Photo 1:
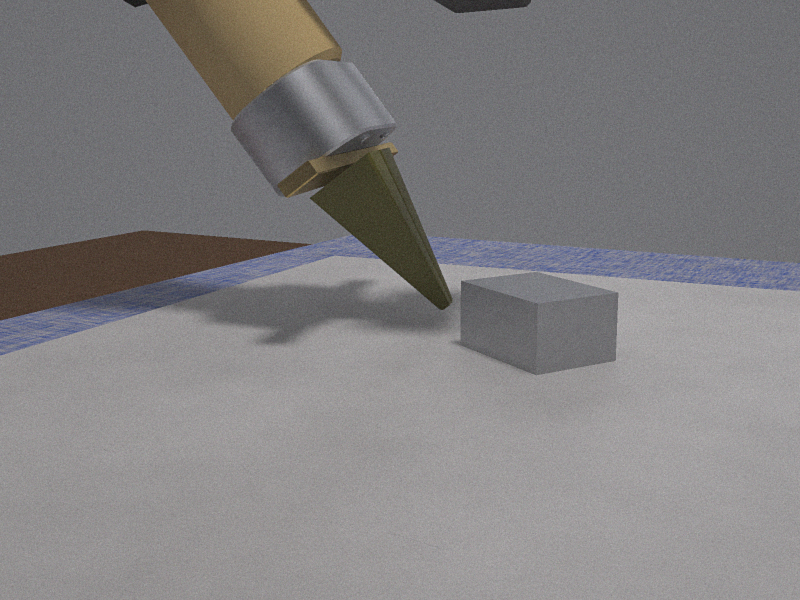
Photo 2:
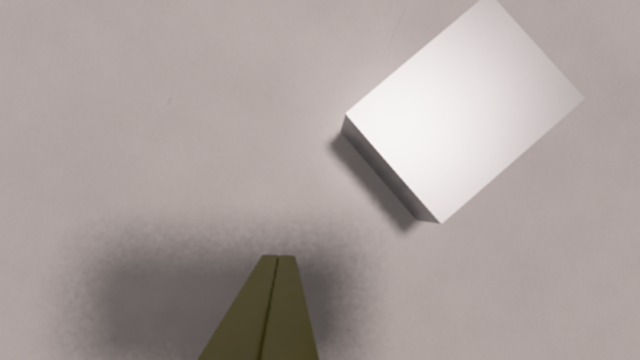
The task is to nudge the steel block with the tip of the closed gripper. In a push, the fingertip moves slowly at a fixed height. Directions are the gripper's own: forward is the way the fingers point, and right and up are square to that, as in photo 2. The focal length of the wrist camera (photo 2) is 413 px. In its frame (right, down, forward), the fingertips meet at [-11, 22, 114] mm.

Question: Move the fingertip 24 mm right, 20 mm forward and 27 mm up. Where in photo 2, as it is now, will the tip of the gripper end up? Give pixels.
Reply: [371, 142]

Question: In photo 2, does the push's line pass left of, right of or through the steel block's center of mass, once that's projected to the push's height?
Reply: Left of it

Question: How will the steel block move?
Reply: It slides, and turns clockwise by about 5° (seen from above).
